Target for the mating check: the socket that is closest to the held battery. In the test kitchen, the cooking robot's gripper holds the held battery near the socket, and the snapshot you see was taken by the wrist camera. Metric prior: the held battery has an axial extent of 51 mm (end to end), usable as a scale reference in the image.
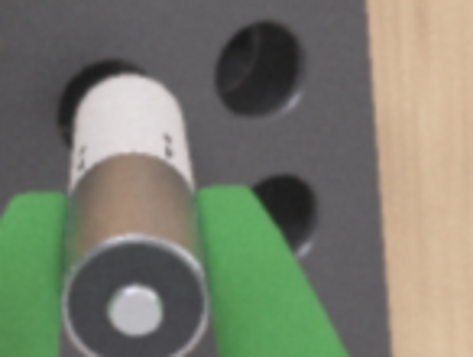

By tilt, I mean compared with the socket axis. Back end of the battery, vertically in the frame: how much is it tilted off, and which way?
2°, down
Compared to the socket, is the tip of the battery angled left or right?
Right.
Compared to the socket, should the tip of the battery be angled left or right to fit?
Left.
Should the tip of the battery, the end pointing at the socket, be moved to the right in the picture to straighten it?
No
